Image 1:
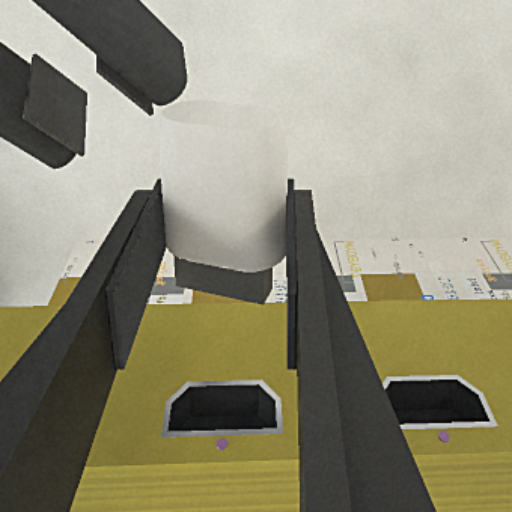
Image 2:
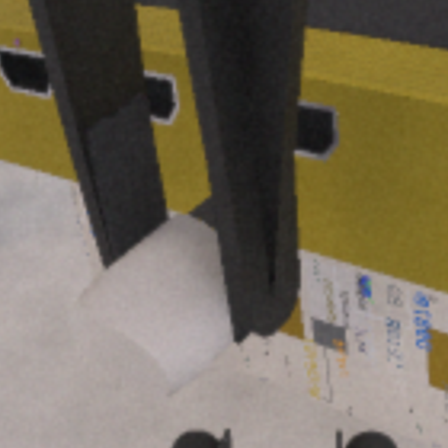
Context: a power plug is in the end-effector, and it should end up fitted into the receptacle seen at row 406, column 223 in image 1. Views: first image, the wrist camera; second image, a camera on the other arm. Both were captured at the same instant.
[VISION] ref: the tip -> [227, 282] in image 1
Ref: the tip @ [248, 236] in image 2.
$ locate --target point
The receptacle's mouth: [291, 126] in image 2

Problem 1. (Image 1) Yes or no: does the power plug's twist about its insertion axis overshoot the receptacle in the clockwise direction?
Yes
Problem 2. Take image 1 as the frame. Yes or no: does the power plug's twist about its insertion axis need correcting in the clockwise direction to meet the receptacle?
No
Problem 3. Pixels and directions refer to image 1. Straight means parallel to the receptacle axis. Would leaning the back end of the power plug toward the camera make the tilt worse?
No
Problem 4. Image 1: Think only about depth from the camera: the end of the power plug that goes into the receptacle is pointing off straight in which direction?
Toward the camera
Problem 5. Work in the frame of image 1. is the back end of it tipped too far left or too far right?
left
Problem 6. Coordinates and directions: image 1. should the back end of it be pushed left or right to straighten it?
right
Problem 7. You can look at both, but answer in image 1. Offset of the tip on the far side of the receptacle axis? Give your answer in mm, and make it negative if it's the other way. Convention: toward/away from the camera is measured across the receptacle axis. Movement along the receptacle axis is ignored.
+15.7
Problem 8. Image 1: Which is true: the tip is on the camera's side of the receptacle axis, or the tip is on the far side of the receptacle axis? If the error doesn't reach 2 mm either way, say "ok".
Far side
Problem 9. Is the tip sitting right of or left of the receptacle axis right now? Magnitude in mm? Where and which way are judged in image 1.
Right, 0.7 mm
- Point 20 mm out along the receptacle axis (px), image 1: [223, 323]
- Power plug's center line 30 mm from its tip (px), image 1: [222, 147]
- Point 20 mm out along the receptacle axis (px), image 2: [222, 171]
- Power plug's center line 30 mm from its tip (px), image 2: [142, 329]
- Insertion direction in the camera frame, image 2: [0.56, -0.51, 0.65]
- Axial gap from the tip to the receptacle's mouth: 15.6 mm
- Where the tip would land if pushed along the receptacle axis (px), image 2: [299, 199]
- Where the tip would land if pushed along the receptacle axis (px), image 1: [227, 342]
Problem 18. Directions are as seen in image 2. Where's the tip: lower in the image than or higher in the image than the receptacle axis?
Lower
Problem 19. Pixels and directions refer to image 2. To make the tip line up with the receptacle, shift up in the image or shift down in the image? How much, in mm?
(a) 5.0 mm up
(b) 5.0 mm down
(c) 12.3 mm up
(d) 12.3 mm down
c
